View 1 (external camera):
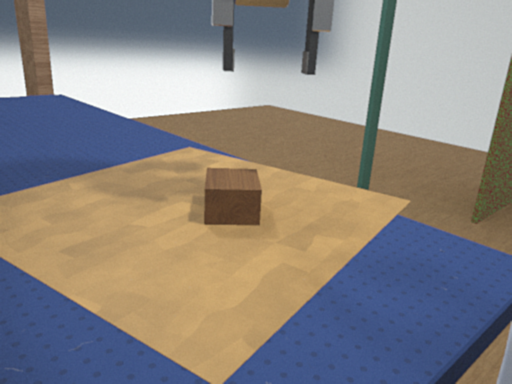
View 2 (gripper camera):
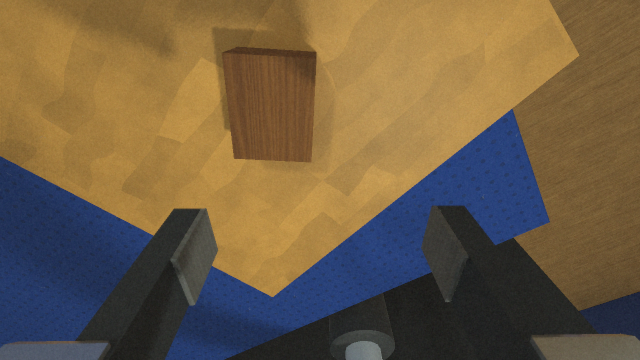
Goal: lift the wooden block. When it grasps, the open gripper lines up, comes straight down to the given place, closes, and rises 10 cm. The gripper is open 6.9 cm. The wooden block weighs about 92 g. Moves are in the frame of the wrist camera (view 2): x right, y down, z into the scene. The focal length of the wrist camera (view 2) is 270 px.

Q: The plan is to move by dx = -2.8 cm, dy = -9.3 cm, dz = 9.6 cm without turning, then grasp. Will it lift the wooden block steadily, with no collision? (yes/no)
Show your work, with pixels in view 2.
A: Open fingertips: (227, 66) and (328, 65)
Their height above the table: 1.8 cm
Way in: clear.
The fingers overlap it by 2.0 cm from their tips.
Width at the pads: 5.7 cm
Once gripped, the pads press on it head-on.
Weight: about 92 g
Center of mass: (275, 105), 2.9 cm horizontally from the middle of where it's gripped
The pads can hold that.
Answer: yes
